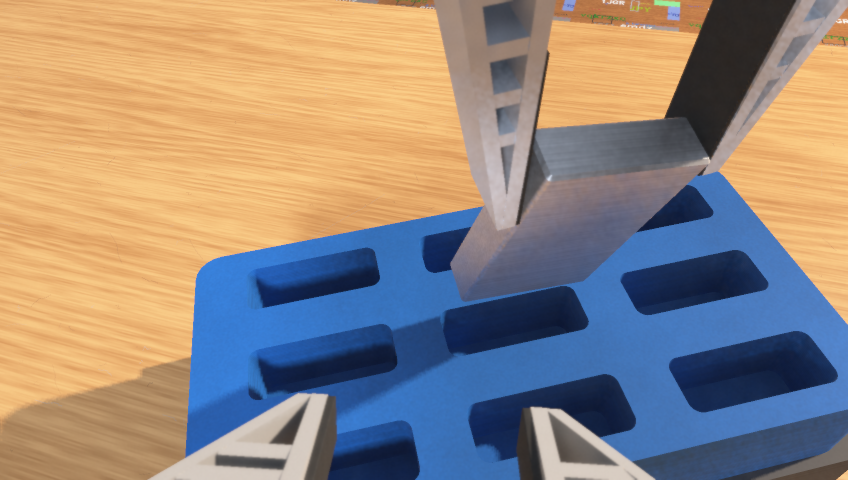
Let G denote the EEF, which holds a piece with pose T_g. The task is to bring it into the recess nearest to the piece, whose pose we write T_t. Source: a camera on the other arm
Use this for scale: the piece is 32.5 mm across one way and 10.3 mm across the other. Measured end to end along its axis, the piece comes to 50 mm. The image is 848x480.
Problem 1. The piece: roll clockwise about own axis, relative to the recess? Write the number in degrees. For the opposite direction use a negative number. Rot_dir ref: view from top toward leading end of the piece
-5
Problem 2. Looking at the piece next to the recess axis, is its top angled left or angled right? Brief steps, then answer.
Leading end at (518, 272)
30 mm back along its center line: (572, 206)
If it were straight, that would be at (526, 178)
The difference has a component of 47.9 px right
At about 5.17 px/mm, that's 47.9 / 5.17 = 9.3 mm
Its top leans asin(9.3 / 30) = 18° that way, so its leading end points left
=> Right
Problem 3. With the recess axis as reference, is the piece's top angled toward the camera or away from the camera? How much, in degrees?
Toward, 10°
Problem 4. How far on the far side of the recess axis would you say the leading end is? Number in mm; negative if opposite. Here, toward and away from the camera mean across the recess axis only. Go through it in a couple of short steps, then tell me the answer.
Leading end at (518, 272), recess at (513, 319)
Gap along the axis ≈ 16.6 mm
Pushed straight in, it lands at (514, 313)
Its miss has a component of 6.4 px away from the camera
Scale that way ≈ 3.21 px/mm
Offset = 6.4 / 3.21 = 2.0 mm
=> 2.0
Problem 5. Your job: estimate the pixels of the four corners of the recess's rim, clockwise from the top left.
(437, 311), (571, 283), (592, 327), (450, 358)
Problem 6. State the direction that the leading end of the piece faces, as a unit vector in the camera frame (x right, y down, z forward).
[-0.22, 0.48, 0.85]
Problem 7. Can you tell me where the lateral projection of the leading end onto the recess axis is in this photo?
(517, 279)
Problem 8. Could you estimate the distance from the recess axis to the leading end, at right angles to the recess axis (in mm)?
2.0 mm
